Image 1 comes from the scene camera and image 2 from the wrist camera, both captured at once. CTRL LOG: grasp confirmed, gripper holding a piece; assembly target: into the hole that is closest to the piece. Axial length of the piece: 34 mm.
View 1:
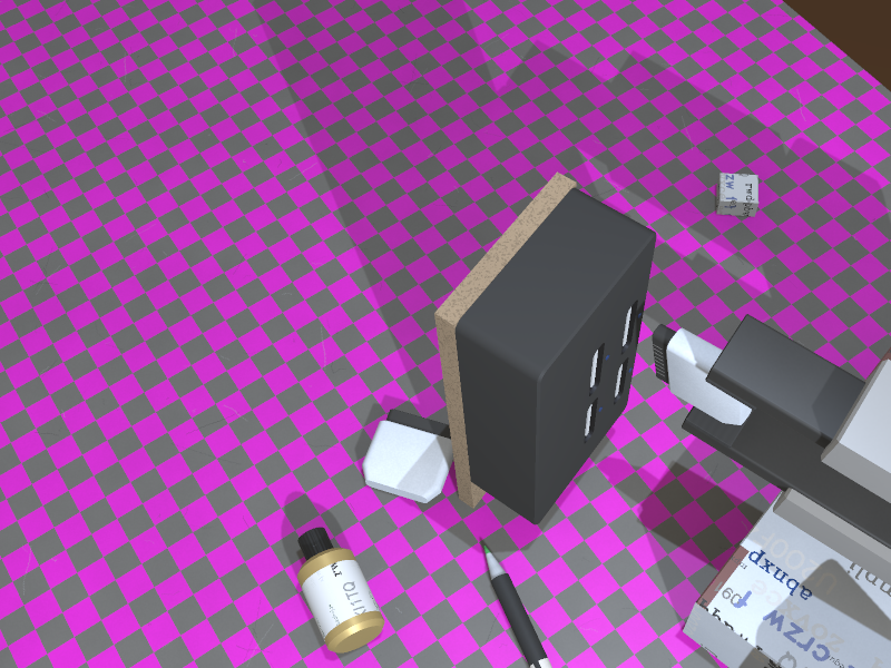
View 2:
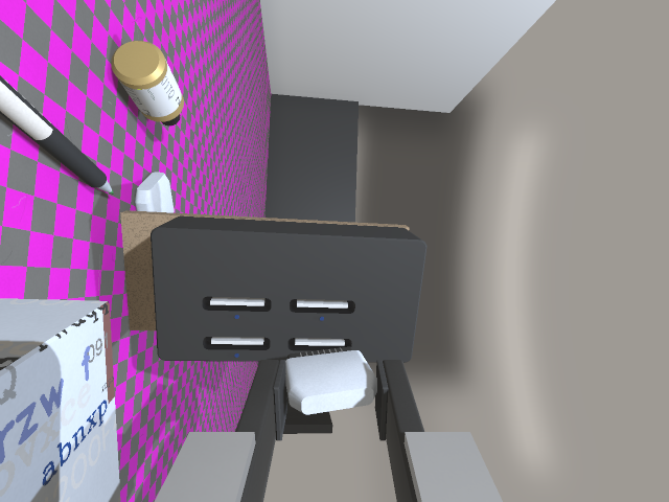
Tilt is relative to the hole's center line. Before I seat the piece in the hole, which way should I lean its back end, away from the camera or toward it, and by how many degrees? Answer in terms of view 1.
Away from the camera, by 8 degrees.

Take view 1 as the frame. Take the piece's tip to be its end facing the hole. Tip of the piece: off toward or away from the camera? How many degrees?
Away, 8°

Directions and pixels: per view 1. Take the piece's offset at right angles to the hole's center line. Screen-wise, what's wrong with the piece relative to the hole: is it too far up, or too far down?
It's too far down on the screen.

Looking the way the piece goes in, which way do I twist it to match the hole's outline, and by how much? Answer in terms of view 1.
Clockwise, 4°

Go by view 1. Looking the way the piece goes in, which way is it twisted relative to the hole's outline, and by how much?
Counterclockwise, 4°

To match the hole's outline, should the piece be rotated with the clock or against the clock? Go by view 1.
with
